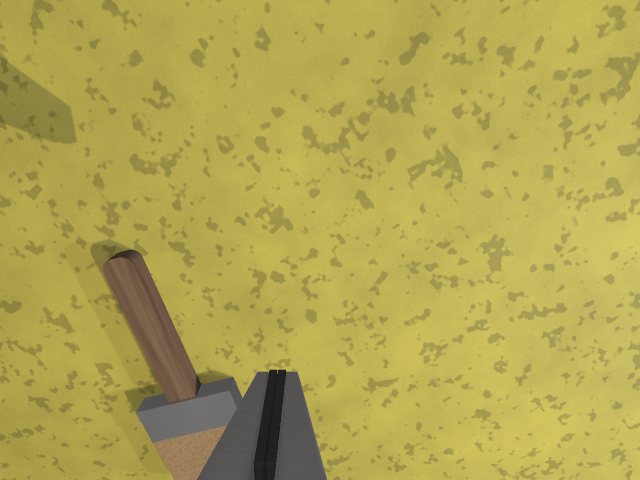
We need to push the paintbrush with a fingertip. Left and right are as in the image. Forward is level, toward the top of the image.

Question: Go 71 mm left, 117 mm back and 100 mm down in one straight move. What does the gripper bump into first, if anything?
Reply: Nothing
